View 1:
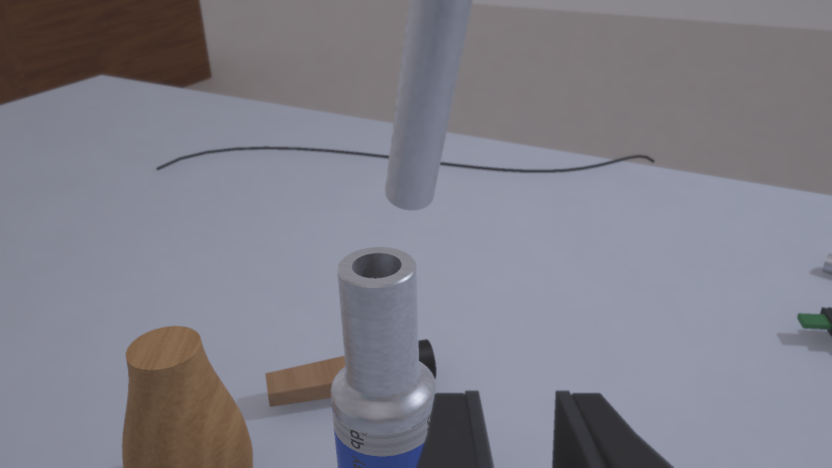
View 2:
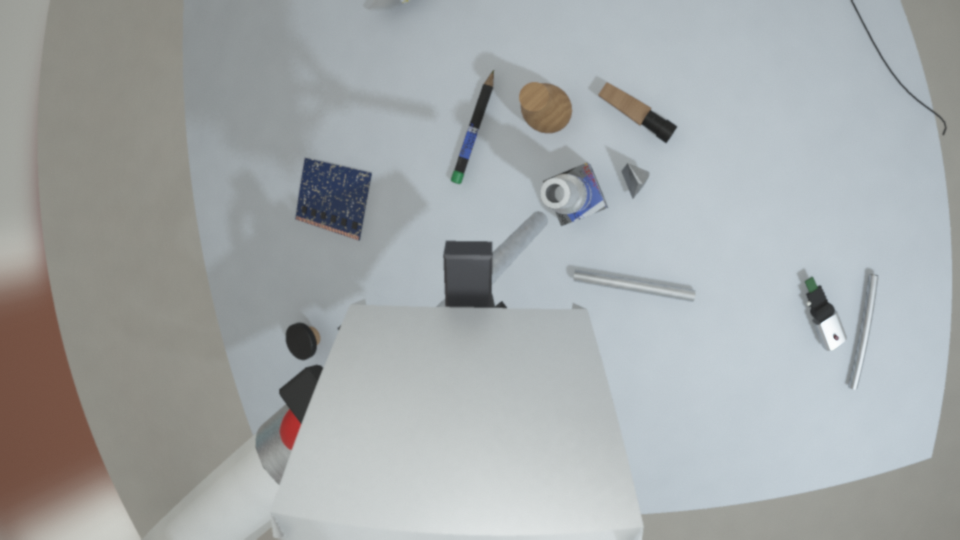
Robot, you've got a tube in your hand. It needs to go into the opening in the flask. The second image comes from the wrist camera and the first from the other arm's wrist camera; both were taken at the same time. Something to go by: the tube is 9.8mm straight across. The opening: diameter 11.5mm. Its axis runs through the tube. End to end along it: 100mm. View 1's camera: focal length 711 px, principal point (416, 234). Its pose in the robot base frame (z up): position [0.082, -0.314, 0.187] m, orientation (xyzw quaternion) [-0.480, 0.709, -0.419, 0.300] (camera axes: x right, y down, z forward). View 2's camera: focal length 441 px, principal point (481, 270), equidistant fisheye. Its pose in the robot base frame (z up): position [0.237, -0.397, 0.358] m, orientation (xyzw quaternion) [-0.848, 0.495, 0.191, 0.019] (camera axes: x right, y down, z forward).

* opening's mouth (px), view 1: (376, 265)
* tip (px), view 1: (409, 192)
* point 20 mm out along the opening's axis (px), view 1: (372, 185)
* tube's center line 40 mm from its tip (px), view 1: (438, 11)
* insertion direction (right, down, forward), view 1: [0.02, 0.88, 0.47]
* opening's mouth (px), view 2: (554, 193)
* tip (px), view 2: (539, 219)
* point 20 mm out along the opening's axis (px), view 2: (548, 192)
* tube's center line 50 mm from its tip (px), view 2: (498, 261)
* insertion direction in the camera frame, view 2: [0.34, -0.16, 0.93]
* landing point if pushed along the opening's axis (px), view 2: (548, 217)
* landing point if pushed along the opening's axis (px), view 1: (412, 293)
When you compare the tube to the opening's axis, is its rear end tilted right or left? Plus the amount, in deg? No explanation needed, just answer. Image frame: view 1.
right, 7°
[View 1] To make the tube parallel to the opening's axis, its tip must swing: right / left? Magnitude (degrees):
right, 7°
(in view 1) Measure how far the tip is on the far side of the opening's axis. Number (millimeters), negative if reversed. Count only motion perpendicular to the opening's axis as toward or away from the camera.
-12.7
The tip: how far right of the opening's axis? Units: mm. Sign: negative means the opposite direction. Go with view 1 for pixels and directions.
7.6
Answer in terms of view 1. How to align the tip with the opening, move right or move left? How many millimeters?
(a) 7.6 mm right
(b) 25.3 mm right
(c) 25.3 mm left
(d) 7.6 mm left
d
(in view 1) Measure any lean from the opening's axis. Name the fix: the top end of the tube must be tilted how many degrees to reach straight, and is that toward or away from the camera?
20 degrees away from the camera
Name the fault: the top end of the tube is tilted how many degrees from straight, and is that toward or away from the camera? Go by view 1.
20 degrees toward the camera
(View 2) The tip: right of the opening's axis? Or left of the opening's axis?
left
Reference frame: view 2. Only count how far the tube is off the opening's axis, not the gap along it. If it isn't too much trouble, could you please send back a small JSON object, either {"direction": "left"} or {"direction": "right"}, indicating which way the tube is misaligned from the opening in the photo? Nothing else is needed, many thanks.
{"direction": "left"}
